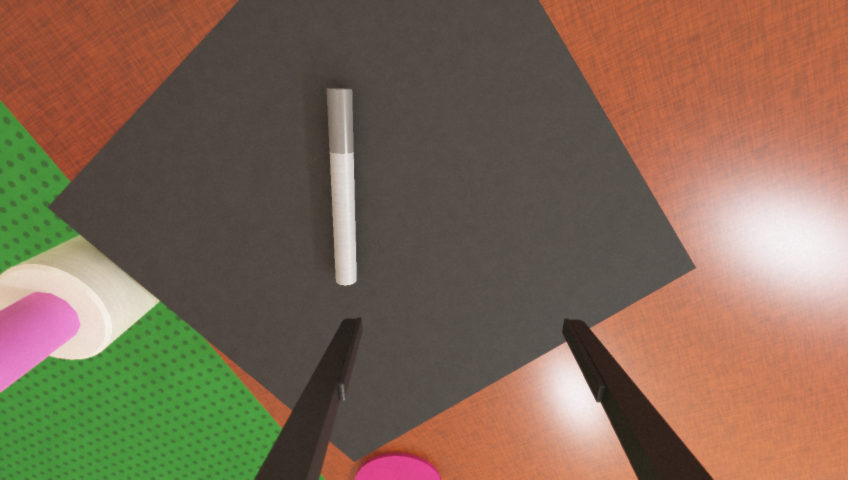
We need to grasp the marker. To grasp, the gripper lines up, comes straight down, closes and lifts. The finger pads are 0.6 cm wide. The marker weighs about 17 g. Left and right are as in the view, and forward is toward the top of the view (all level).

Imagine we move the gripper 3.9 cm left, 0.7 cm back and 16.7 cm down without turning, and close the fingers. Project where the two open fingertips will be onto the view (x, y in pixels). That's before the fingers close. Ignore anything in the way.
(346, 194) and (435, 194)

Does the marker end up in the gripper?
No
